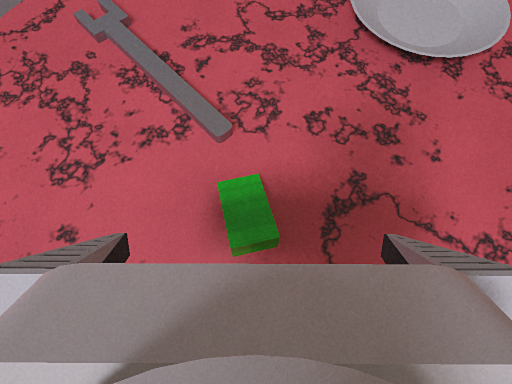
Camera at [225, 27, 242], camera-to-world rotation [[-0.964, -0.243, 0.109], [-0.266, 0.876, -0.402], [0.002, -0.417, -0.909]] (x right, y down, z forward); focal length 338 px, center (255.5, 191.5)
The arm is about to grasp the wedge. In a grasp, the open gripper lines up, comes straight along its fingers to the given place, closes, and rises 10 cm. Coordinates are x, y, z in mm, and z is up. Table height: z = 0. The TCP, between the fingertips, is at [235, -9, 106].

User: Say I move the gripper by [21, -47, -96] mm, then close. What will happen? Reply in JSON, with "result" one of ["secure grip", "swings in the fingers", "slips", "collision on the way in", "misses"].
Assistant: {"result": "secure grip"}
